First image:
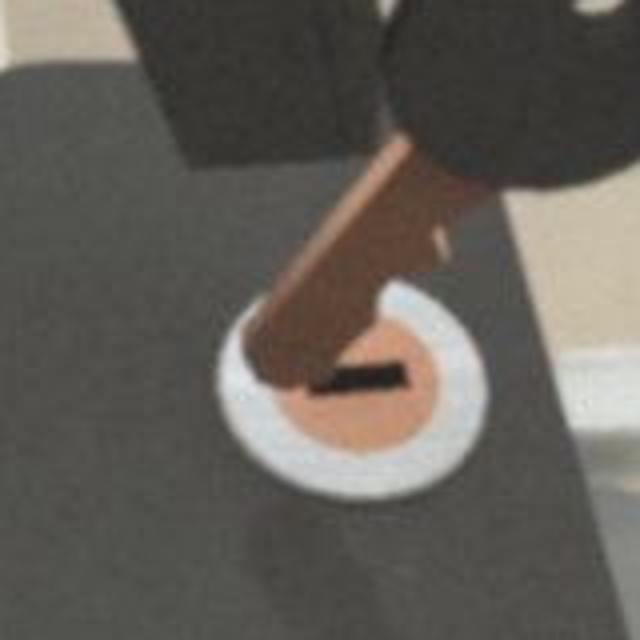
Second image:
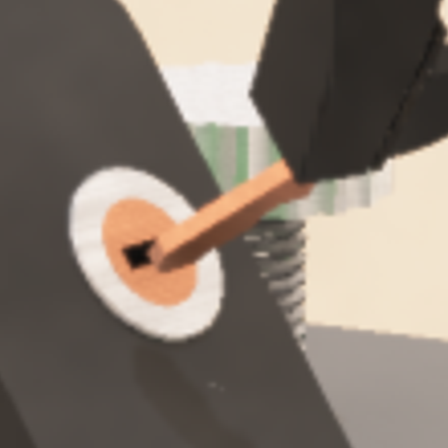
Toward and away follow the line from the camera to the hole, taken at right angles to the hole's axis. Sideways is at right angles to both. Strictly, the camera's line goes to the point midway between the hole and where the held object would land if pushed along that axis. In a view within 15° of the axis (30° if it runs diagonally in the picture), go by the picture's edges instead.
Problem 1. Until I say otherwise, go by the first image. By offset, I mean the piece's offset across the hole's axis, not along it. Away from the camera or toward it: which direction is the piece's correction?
Away from the camera.
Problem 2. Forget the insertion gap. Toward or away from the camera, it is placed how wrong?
Too much toward the camera
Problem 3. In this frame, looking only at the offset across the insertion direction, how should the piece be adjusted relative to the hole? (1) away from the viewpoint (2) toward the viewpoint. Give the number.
1
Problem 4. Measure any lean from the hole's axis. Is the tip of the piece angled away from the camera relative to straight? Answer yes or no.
no
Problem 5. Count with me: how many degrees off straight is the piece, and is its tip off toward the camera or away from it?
8 degrees, toward the camera.
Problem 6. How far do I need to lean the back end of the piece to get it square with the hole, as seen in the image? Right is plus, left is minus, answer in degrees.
-20°
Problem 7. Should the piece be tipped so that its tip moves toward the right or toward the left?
Its tip should move toward the right.
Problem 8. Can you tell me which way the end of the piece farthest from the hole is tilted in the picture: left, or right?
Right
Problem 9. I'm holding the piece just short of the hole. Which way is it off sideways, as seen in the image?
Left.
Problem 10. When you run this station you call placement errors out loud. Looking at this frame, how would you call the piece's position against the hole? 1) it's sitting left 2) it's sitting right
1
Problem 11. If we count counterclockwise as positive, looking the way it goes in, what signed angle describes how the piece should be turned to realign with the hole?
11°
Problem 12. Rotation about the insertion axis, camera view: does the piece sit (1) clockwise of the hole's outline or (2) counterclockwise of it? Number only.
1
